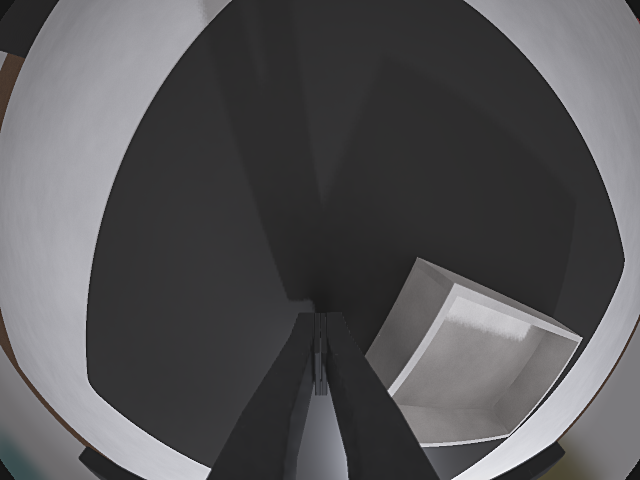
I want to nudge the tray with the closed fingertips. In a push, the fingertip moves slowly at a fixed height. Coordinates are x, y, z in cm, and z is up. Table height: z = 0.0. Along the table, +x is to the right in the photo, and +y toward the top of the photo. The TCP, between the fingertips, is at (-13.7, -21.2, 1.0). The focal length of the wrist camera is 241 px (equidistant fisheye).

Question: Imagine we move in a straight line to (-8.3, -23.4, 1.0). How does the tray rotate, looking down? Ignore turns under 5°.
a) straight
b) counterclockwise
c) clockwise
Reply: a

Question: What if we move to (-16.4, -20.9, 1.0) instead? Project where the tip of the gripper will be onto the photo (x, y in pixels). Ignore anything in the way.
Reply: (263, 326)

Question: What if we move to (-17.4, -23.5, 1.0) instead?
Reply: (250, 366)

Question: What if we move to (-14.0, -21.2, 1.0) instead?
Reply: (314, 333)
